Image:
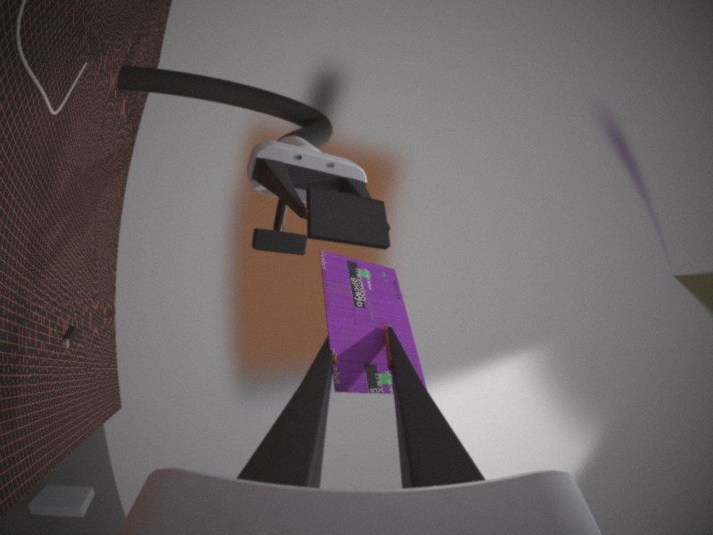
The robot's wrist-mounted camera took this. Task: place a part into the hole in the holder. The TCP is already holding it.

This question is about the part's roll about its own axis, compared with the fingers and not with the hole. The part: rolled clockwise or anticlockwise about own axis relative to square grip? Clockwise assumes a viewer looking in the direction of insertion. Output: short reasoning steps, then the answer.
Across its tip, its midline runs from (322, 250) to (392, 269)
Square in the fingers, that would run from (318, 265) to (399, 255)
So it's rolled about 30° clockwise
So: clockwise
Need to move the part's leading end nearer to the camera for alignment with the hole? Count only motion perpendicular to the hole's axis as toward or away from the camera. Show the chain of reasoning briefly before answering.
Tip at (359, 260), hole at (351, 242)
Gap along the axis ≈ 15.6 mm
Pushed straight in, it lands at (357, 237)
Its miss has a component of 4.3 px nearer to the camera
Scale that way ≈ 0.63 px/mm
Offset = 4.3 / 0.63 = 6.8 mm
So: no
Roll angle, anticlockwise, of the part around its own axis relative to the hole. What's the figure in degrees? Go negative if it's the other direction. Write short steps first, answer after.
Across its tip, its midline runs from (322, 250) to (392, 269)
Matched to the hole, that would run from (321, 251) to (393, 268)
So it's rolled about 2° clockwise
So: -2
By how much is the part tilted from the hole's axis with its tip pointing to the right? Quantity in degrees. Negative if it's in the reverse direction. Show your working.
Tip at (359, 260)
50 mm back along its center line: (373, 330)
If it were straight, that would be at (367, 340)
The difference has a component of 6.3 px to the right
At about 1.79 px/mm, that's 6.3 / 1.79 = 3.5 mm
Its tail end leans asin(3.5 / 50) = 4° that way, so its tip points to the left
So: -4
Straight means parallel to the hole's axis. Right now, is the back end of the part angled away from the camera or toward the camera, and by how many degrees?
Toward the camera, 20 degrees
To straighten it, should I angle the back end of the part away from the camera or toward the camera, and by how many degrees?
Away from the camera, 20 degrees
